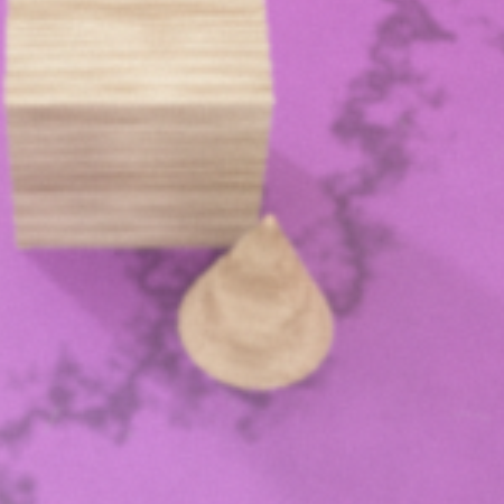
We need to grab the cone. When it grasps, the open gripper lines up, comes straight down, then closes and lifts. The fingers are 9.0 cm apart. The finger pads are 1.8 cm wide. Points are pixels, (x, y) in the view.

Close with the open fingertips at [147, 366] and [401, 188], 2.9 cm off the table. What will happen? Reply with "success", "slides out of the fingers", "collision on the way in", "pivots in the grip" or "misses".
success
